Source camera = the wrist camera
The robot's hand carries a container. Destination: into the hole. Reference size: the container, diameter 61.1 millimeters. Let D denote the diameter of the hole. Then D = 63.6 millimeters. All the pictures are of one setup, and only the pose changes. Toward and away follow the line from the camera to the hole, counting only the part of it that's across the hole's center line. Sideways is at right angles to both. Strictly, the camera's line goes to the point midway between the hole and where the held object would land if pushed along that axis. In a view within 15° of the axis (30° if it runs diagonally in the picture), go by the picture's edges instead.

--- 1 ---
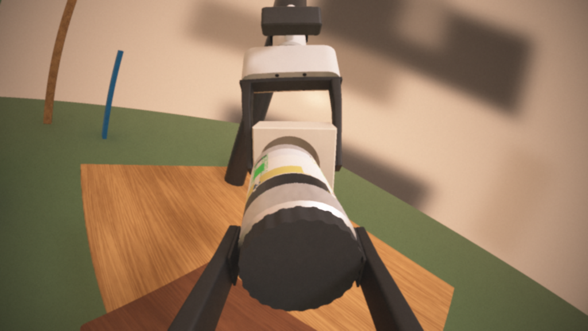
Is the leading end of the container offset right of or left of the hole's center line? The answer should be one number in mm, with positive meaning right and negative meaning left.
-2.6
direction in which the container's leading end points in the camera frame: [-0.09, -0.31, 0.95]

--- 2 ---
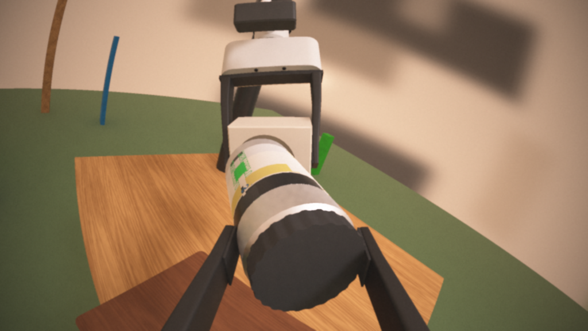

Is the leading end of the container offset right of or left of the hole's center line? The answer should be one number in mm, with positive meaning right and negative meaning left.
-2.8
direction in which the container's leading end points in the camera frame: [-0.31, -0.36, 0.88]

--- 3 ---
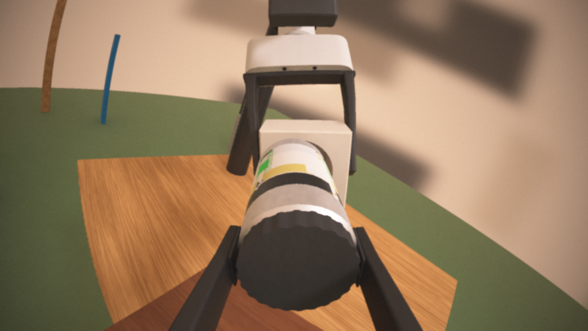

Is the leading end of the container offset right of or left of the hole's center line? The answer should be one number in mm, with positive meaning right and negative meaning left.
-7.2
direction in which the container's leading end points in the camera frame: [-0.04, -0.36, 0.93]

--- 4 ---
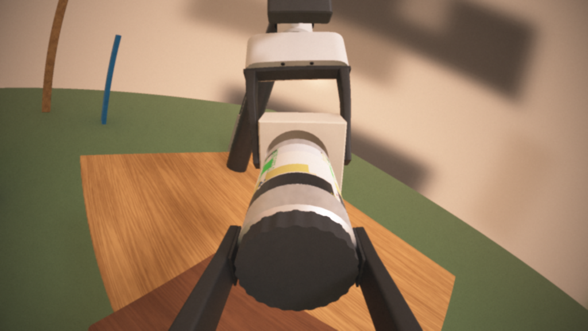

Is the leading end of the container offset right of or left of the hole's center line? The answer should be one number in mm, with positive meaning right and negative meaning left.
0.0
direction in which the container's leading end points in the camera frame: [0.01, -0.36, 0.93]

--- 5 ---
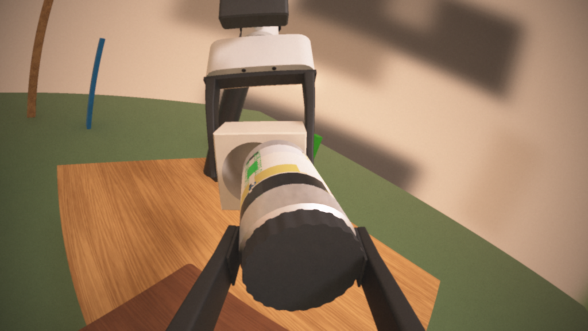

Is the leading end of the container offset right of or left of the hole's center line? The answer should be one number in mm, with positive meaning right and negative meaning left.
19.3
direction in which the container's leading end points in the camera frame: [-0.17, -0.35, 0.92]

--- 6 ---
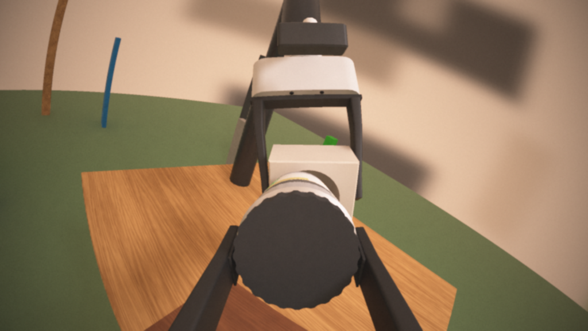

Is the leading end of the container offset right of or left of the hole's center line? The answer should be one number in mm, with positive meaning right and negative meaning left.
-9.4
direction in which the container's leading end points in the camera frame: [0.02, -0.04, 1.00]

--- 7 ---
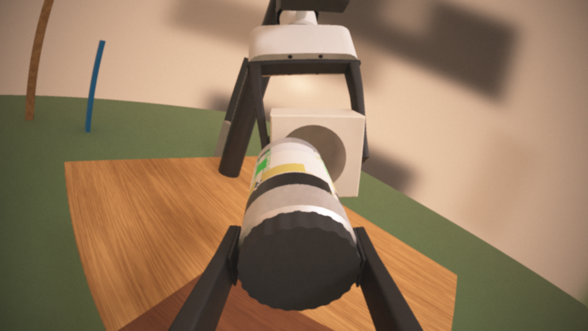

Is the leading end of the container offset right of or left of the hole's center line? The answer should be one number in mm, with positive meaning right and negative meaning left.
-22.2
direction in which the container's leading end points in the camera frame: [-0.06, -0.37, 0.93]

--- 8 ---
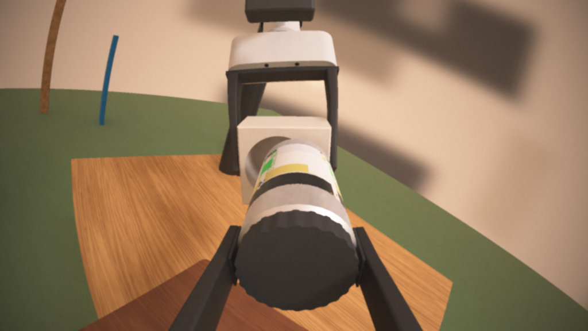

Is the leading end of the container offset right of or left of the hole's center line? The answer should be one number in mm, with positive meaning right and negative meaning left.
16.5
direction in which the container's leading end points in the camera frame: [0.00, -0.36, 0.93]
